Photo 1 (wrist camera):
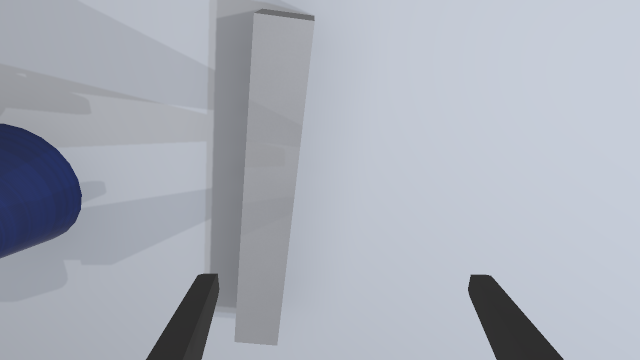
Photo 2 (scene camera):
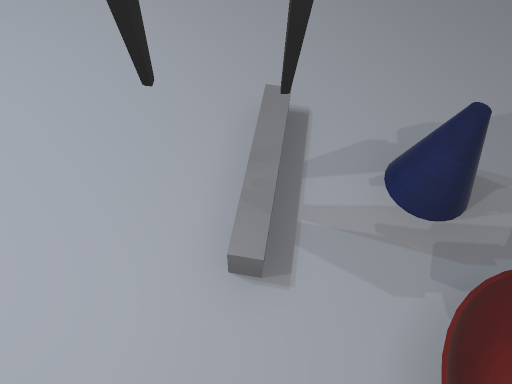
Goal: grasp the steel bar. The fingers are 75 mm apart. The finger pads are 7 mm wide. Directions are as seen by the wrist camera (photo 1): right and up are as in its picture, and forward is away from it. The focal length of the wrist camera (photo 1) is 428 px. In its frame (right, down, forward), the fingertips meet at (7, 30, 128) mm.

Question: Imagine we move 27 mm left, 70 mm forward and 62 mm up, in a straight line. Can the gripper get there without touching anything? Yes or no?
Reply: Yes

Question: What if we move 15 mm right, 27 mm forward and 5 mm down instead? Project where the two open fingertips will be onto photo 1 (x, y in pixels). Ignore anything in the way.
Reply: (277, 278) and (483, 279)

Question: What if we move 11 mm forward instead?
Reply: (226, 273) and (457, 273)

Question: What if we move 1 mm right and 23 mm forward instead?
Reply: (236, 265) and (448, 265)

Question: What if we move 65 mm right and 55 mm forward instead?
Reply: (401, 250) and (576, 251)

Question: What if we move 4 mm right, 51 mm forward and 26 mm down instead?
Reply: (258, 314) and (437, 314)

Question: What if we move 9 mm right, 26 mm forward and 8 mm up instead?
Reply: (260, 241) and (469, 242)

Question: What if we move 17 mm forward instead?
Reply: (230, 269) and (452, 270)
